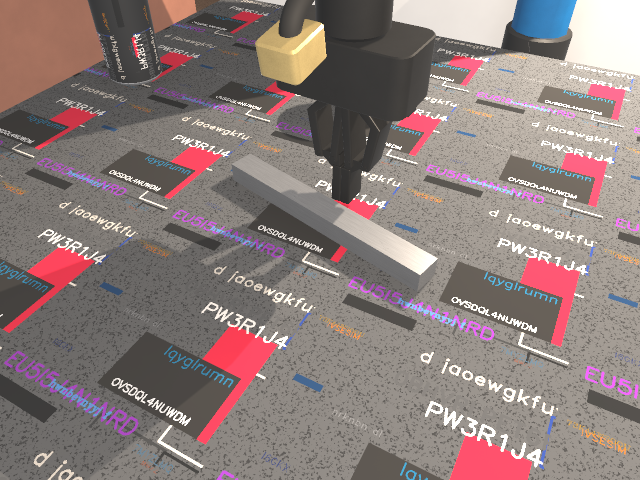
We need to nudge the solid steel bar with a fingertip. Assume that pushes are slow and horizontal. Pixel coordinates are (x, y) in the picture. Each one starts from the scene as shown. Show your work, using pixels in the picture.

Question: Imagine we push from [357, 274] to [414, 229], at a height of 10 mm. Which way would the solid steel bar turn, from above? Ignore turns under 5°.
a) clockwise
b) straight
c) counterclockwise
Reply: Center of mass: [324, 214]
Looking along the push, its line passes 69 mm right of the center of mass.
Pushing on the right turns it counterclockwise.
Answer: c

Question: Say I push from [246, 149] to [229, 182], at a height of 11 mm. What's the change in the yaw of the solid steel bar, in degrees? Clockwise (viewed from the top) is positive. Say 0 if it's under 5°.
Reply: Center of mass: [324, 214]
Looking along the push, its line passes 94 mm right of the center of mass.
Pushing on the right turns it counterclockwise.
Answer: -16

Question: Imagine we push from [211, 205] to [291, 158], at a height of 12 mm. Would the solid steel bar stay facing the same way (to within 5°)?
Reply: Center of mass: [324, 214]
Looking along the push, its line passes 80 mm left of the center of mass.
Pushing on the left turns it clockwise.
Answer: No.

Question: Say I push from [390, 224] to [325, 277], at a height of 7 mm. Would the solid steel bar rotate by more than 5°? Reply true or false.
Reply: Center of mass: [324, 214]
Looking along the push, its line passes 50 mm left of the center of mass.
Pushing on the left turns it clockwise.
Answer: true

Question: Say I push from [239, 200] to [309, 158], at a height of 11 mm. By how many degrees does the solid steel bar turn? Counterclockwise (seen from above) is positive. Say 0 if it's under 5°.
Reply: Center of mass: [324, 214]
Looking along the push, its line passes 67 mm left of the center of mass.
Pushing on the left turns it clockwise.
Answer: -35
